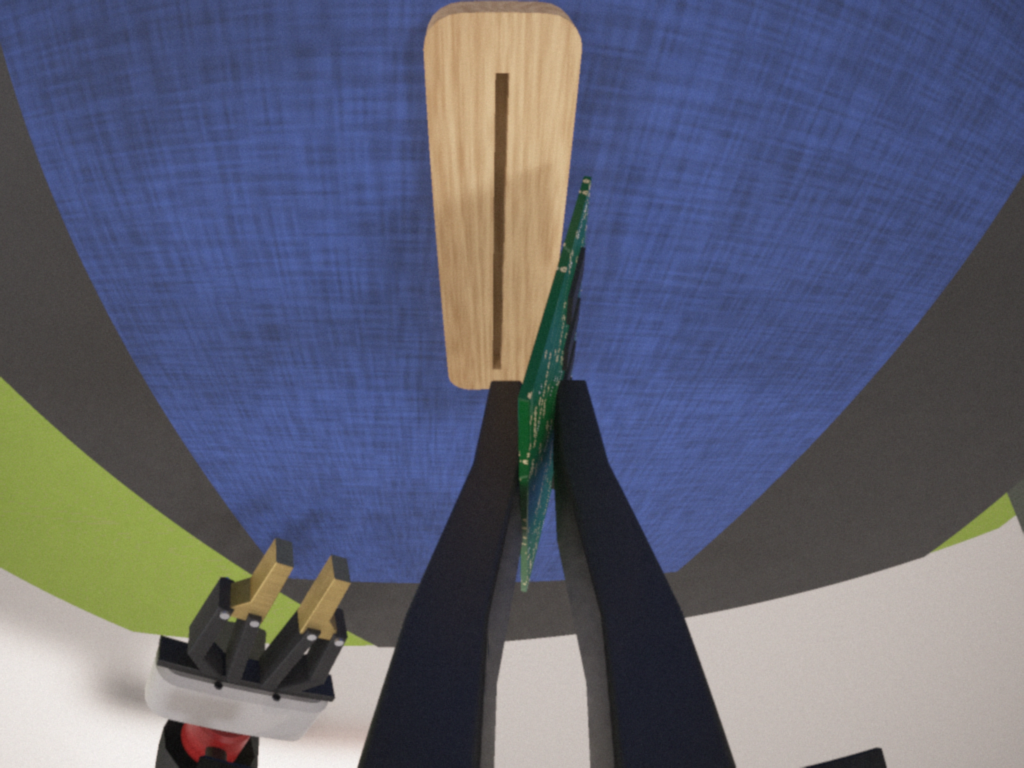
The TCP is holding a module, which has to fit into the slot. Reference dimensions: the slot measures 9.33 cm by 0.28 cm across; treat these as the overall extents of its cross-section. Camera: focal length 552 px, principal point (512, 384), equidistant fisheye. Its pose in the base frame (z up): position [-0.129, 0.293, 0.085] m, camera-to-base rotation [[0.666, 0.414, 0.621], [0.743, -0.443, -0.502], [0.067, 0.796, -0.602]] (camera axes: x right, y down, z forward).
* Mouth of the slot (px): (498, 251)
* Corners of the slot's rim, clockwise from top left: (495, 78), (509, 78), (501, 366), (492, 367)
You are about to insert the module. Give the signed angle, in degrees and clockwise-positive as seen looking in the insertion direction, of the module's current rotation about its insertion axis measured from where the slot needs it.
-3°
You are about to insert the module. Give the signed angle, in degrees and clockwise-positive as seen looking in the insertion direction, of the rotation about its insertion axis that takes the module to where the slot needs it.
+3°
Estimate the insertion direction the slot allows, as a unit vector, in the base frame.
[0.00, 0.00, -1.00]
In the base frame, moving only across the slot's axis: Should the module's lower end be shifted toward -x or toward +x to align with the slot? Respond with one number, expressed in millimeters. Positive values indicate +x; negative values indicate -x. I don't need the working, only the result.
-25.1
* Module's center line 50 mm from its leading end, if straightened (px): (605, 510)
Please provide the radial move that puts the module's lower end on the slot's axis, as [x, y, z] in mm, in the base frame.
[-25.1, -2.3, 0.0]
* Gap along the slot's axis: 12.0 mm
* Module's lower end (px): (574, 330)
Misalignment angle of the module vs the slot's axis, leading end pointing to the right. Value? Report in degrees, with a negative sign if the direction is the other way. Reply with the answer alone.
18
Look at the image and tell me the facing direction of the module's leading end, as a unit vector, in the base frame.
[0.20, 0.24, -0.95]
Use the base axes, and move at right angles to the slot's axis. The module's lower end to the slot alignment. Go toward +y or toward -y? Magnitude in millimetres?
-y, 2.3 mm
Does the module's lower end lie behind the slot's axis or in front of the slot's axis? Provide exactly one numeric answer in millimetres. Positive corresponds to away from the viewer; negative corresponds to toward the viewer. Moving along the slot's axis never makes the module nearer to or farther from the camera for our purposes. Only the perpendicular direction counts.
19.5
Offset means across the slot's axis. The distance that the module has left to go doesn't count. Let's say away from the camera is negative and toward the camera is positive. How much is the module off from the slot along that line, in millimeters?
-19.5 mm
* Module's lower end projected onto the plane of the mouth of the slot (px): (567, 297)
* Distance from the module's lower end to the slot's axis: 25.2 mm
